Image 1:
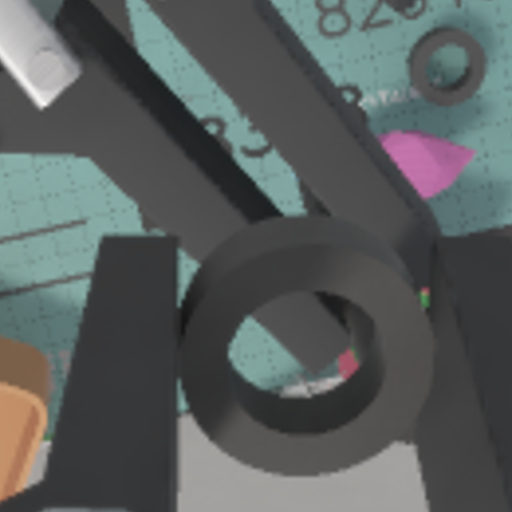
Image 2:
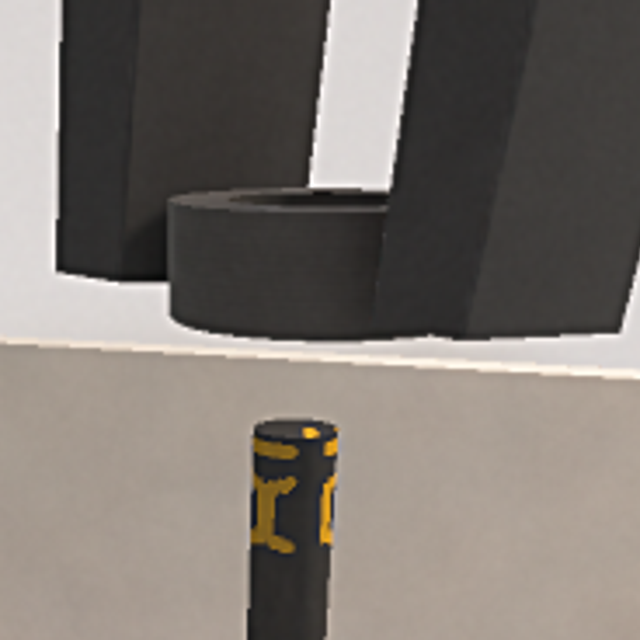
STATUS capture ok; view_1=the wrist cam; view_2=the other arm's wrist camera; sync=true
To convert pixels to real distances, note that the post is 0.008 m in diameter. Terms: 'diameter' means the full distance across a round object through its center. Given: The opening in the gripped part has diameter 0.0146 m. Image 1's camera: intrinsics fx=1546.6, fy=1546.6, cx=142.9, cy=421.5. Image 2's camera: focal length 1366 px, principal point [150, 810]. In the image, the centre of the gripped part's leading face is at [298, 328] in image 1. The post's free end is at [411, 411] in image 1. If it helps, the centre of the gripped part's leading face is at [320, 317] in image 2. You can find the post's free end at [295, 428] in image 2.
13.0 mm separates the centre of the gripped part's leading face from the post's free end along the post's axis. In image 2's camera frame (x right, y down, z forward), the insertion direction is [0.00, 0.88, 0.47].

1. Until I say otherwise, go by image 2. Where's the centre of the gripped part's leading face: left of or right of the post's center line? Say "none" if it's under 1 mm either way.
right
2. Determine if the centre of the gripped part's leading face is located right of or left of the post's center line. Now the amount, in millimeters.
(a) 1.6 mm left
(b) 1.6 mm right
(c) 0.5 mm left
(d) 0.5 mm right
b
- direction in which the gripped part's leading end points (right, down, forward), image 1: [0.00, -0.46, 0.89]
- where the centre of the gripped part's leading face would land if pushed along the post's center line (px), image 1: [287, 277]
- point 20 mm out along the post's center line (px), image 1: [443, 504]
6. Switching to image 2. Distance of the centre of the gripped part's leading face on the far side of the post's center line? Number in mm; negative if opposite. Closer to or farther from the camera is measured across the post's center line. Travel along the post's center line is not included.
-20.8
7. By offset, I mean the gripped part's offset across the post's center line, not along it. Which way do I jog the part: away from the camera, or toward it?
away
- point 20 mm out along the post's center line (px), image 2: [306, 197]
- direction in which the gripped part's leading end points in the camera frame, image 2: [0.00, 0.88, 0.47]
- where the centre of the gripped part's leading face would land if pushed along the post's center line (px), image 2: [311, 485]
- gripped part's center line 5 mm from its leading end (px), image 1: [303, 349]
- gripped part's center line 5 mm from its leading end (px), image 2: [323, 247]
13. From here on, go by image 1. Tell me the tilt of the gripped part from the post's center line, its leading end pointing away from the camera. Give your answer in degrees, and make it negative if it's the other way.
0.0
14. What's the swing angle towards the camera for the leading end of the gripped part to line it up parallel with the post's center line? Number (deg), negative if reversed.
0.0
